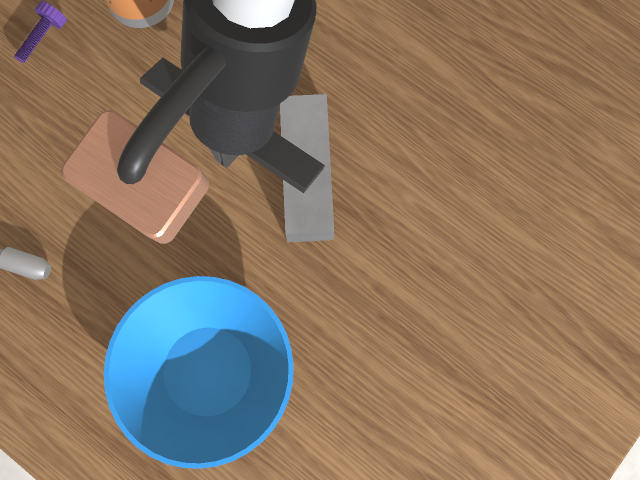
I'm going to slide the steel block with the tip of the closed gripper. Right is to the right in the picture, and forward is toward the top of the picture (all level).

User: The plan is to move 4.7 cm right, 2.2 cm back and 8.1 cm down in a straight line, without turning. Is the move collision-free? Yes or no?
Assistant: No
